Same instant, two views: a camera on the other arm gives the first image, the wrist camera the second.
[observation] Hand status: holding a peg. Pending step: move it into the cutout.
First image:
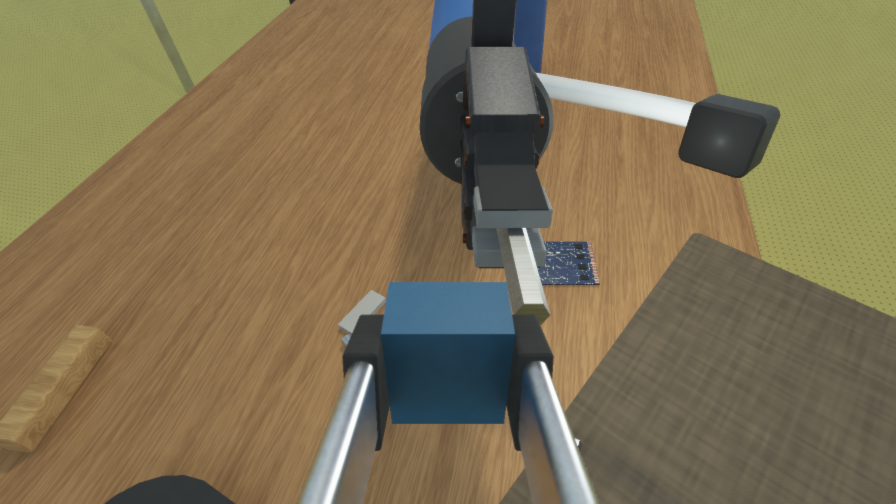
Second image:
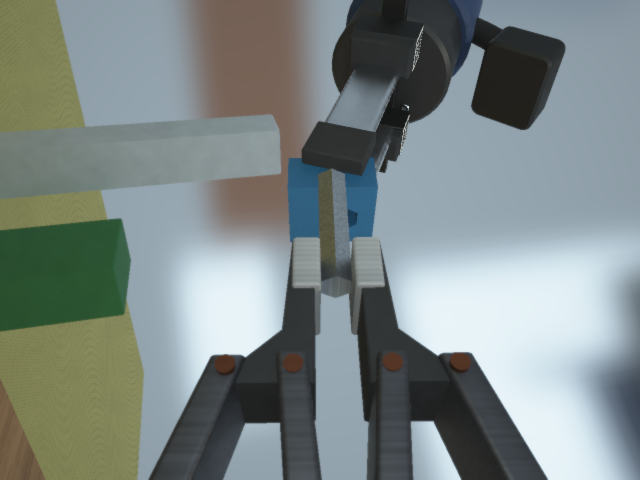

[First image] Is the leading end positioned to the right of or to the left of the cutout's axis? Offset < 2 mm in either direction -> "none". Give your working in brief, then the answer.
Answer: Leading end at (531, 315), cutout at (441, 317)
Gap along the axis ≈ 6.3 mm
Pushed straight in, it lands at (535, 332)
Its miss has a component of 92.0 px to the right
Scale that way ≈ 3.88 px/mm
Offset = 92.0 / 3.88 = 23.7 mm
Answer: right

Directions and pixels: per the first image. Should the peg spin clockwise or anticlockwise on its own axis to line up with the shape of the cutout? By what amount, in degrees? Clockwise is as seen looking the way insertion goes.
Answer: 0 degrees

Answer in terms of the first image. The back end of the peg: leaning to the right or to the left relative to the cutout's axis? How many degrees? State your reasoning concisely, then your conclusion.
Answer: Leading end at (531, 315)
30 mm back along its center line: (516, 251)
If it were straight, that would be at (518, 250)
The difference has a component of 2.0 px to the left
At about 3.11 px/mm, that's 2.0 / 3.11 = 0.6 mm
Its back end leans asin(0.6 / 30) = 1° that way, so its leading end points to the right
Answer: left, 1 degree

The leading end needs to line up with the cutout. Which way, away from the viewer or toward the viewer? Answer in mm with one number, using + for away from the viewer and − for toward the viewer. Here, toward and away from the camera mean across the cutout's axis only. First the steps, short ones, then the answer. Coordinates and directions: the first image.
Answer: The first image: leading end at (531, 315), cutout at (441, 317)
The second image: leading end at (331, 180), cutout at (343, 218)
Let g be the gap along the axis, d the offset away from the first image's camera, and s the offset to the right in the first image
s ≈ 23.7 mm
In the first image it looks 0.8 mm out along the axis: 0.7 g - 0.71 d + 0.1 s = 0.8
In the second image it looks -3.0 mm across the axis (right is positive): -0.98 d + 0.22 s = -3.0
Solving: g = 6.3 mm, d = 8.4 mm
Answer: -8.4

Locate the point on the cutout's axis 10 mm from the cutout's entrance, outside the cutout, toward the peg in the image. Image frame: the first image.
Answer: (441, 291)

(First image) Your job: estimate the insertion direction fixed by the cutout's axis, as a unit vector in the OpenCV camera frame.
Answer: [0.00, 0.59, -0.81]

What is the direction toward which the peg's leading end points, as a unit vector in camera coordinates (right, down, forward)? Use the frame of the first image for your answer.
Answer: [0.02, 0.59, -0.81]

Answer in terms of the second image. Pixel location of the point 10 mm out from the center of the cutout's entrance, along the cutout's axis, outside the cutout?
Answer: (344, 238)

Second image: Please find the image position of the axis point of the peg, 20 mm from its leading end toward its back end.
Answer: (333, 222)

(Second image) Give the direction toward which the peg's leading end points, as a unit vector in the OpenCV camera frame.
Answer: [-0.02, -0.74, 0.67]

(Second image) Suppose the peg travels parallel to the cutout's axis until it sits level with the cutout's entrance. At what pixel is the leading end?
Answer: (330, 168)

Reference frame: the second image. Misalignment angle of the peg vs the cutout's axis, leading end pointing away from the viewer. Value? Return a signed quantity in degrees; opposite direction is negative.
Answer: -1

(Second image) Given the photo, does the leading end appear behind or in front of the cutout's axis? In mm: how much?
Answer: in front, 24.9 mm

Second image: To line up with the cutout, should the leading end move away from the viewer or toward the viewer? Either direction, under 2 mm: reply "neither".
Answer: away
